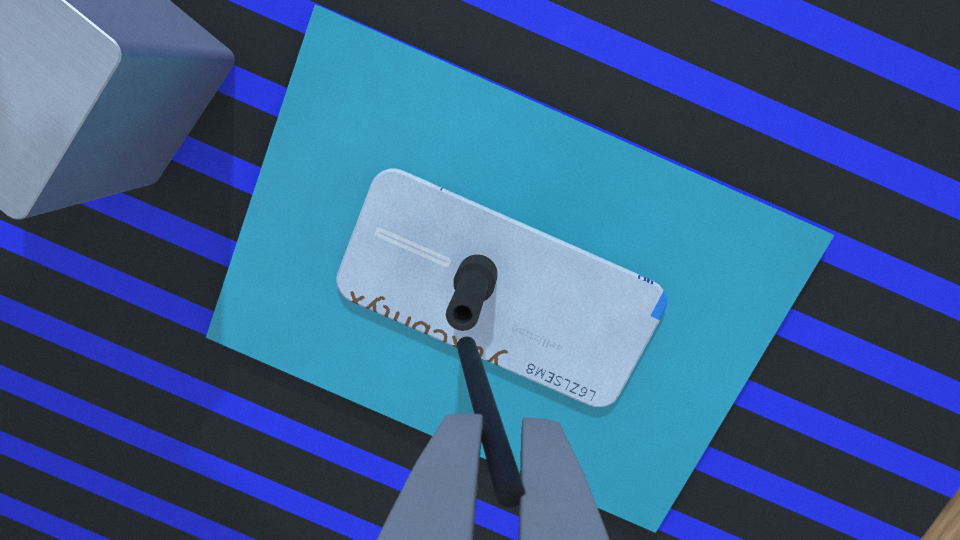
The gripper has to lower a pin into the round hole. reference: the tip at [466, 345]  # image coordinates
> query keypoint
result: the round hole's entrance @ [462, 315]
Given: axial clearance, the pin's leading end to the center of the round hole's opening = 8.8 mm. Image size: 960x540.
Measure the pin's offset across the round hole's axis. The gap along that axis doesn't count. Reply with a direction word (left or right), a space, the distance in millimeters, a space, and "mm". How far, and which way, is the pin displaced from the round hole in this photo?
right 3.7 mm
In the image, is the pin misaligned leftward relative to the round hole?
No
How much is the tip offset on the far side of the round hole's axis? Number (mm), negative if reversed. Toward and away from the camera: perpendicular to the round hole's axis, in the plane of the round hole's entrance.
+4.2
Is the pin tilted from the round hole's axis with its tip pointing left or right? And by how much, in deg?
Left, 12.9 deg
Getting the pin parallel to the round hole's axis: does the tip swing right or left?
Right
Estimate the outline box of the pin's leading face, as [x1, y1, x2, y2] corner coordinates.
[456, 336, 475, 354]
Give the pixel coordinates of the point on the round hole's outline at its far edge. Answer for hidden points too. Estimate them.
[459, 323]
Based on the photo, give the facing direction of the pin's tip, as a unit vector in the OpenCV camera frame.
[-0.13, -0.28, 0.95]
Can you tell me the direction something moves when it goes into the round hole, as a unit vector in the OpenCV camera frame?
[0.10, -0.27, 0.96]
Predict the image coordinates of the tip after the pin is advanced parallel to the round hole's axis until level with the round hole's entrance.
[470, 333]
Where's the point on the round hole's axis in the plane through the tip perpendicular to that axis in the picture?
[457, 326]
